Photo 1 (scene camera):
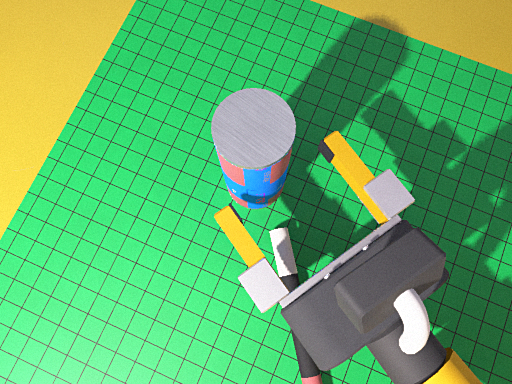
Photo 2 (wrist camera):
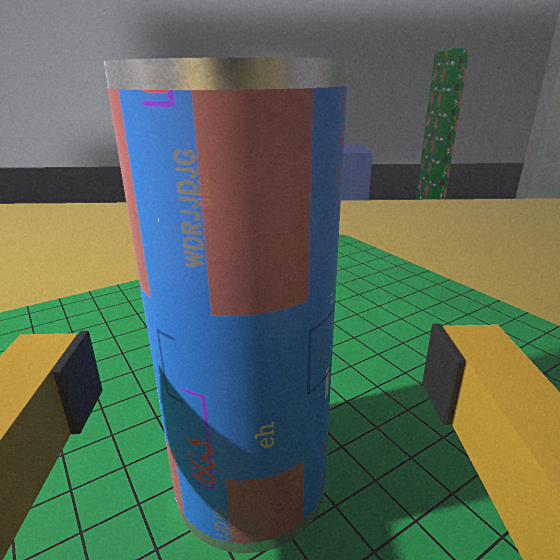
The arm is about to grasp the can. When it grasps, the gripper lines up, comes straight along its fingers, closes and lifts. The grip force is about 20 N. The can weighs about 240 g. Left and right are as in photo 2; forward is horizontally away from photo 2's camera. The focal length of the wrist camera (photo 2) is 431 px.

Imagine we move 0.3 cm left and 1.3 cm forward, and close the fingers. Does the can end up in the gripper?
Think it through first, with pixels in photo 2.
Open fingertips: [102, 331] and [399, 325]
Their height above the table: 6.7 cm
Way in: clear.
The fingers overlap it by 2.1 cm from their tips.
Width at the pads: 5.0 cm
Once gripped, the pads press on it about 15° from head-on.
Weight: about 240 g
Center of mass: [242, 318]
The pads can hold that.
Answer: Yes

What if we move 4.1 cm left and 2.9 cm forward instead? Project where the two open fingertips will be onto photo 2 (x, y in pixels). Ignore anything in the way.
[0, 305] and [267, 300]

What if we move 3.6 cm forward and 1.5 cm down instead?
[145, 334] and [388, 329]

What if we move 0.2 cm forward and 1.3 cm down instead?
[108, 395] and [417, 388]
